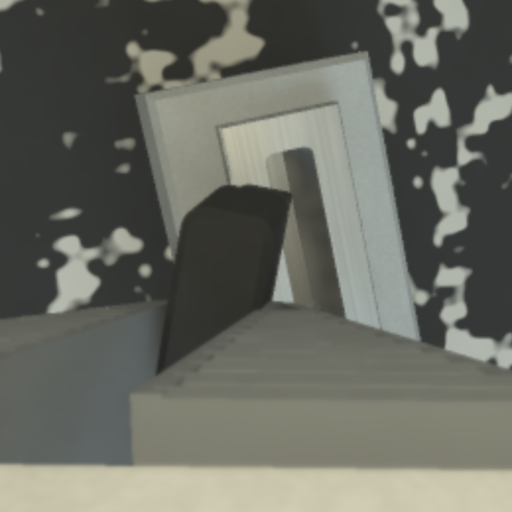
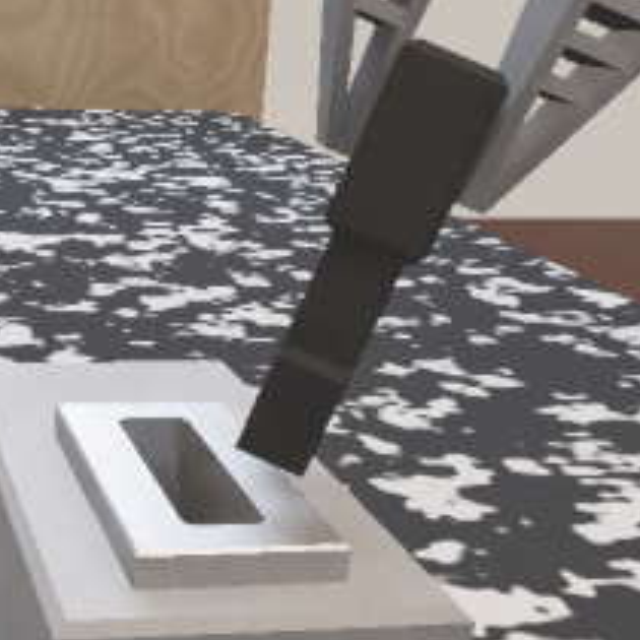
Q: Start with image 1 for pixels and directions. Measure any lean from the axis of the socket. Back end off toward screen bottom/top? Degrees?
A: Toward screen bottom, 2°
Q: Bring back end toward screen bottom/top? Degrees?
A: Toward screen top, 2°
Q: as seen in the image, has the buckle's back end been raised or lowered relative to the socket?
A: it's been lowered.
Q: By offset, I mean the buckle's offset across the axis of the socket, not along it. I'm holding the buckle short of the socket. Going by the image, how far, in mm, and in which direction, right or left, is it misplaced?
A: 10 mm, left
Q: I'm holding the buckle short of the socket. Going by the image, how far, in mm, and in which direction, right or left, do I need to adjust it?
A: 10 mm, right
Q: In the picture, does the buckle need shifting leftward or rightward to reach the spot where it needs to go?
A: It needs shifting rightward.
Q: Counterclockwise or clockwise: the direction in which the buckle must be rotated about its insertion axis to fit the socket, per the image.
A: counterclockwise
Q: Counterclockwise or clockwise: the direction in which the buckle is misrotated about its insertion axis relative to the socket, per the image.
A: clockwise
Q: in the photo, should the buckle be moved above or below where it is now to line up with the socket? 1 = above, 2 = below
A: 1
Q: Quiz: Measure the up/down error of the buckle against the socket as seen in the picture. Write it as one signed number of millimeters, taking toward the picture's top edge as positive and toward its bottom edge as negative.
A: -4 mm
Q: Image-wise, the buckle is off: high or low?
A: Low
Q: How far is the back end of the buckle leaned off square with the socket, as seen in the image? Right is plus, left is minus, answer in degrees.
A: -20°
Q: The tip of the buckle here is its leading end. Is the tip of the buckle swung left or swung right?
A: It's swung right.
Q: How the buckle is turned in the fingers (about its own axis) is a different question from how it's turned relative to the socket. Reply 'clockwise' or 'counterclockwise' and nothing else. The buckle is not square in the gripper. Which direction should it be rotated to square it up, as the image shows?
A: counterclockwise
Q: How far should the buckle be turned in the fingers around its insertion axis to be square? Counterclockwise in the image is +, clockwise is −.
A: 11°
